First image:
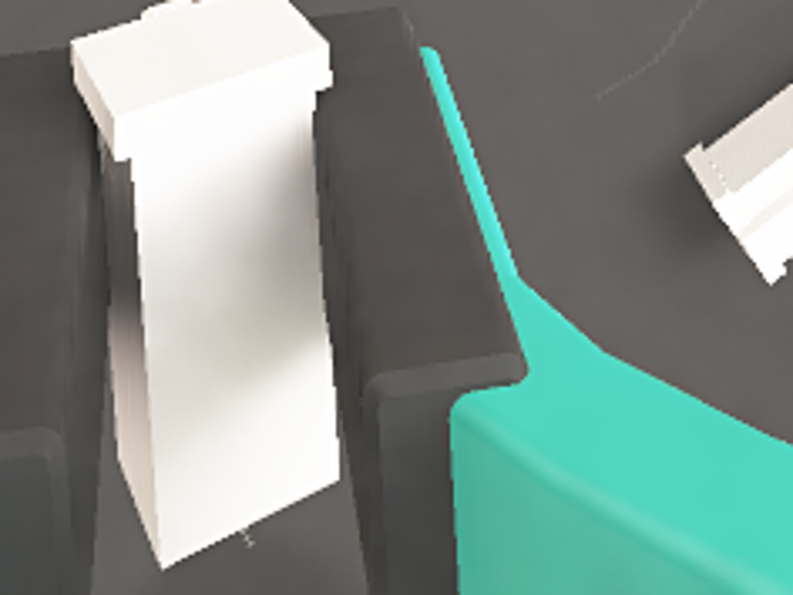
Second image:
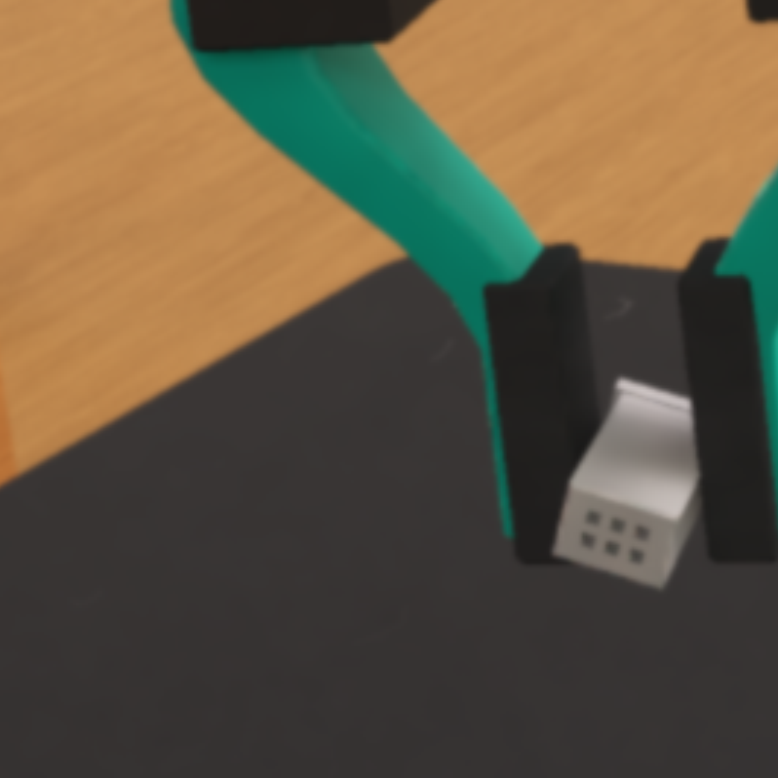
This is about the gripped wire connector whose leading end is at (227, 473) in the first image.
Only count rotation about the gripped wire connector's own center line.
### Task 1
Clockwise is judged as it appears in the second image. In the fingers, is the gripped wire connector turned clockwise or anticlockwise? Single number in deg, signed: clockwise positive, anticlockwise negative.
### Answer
20
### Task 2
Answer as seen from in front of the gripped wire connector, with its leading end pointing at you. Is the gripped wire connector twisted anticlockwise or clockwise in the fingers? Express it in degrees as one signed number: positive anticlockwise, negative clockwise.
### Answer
-20
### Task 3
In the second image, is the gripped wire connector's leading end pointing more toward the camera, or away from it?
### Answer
toward
